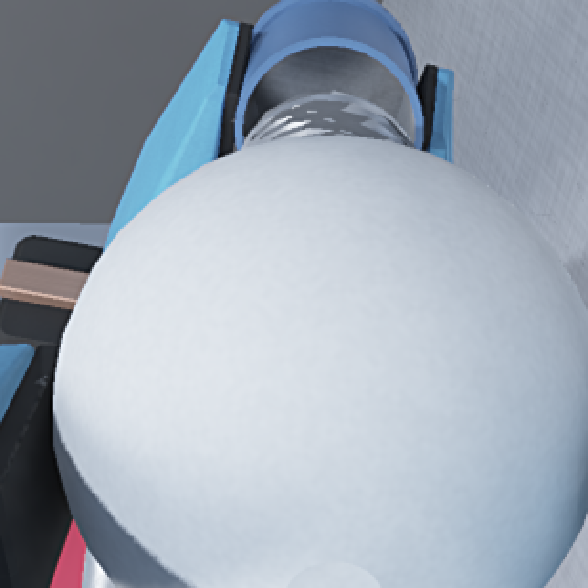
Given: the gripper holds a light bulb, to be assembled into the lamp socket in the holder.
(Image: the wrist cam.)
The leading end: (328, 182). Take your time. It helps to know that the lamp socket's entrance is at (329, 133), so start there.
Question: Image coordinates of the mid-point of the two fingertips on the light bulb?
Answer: (331, 410)
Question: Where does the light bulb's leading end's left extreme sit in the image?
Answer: (242, 183)
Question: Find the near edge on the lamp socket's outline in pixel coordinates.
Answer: (328, 45)
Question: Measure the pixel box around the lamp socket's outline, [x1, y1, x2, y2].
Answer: [242, 46, 414, 213]
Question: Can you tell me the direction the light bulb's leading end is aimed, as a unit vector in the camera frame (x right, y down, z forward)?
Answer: [-0.03, -0.50, 0.86]
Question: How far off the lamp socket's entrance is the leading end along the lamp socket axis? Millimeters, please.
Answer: 21.5 mm
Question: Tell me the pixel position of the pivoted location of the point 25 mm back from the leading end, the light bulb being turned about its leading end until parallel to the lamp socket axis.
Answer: (329, 260)
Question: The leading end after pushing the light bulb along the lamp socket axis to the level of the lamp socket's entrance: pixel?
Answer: (328, 132)
